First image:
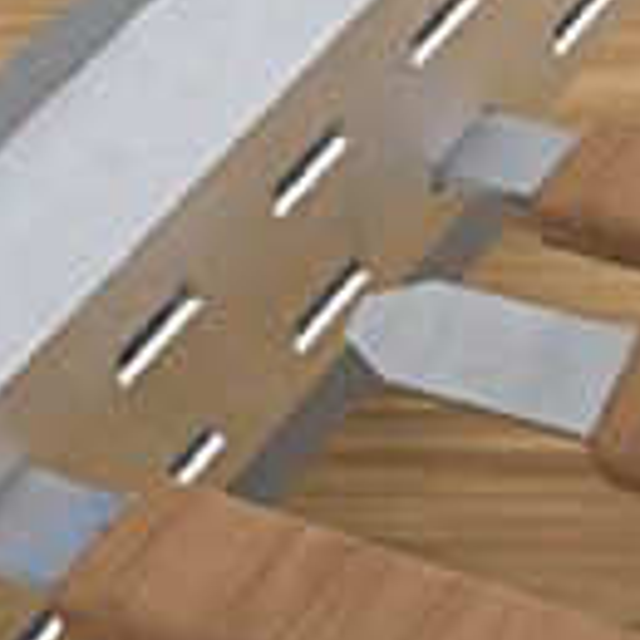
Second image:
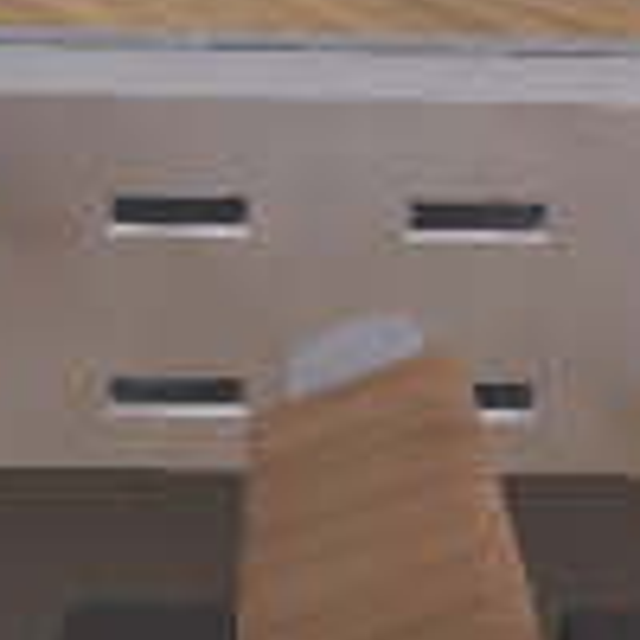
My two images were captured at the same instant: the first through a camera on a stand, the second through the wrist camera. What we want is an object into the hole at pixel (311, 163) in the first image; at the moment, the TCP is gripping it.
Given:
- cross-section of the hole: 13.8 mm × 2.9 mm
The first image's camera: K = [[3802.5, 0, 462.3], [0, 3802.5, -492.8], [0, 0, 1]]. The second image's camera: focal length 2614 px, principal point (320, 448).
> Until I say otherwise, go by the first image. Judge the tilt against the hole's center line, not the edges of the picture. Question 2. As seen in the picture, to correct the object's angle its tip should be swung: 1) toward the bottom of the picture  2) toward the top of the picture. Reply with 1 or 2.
2
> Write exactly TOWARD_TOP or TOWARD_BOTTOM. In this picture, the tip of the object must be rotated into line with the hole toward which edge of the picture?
TOWARD_TOP
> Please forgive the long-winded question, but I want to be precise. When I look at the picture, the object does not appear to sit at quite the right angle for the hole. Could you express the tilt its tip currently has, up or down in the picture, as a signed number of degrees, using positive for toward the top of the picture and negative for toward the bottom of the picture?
-1.6°
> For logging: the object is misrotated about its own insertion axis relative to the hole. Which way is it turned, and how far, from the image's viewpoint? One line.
counterclockwise 22.1 degrees
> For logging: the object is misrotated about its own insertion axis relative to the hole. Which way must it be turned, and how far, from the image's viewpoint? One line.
clockwise 22.1 degrees
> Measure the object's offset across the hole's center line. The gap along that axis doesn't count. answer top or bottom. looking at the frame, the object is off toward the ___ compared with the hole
bottom
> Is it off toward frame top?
No
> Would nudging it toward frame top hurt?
No
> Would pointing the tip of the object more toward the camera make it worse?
No
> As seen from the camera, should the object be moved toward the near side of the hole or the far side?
far
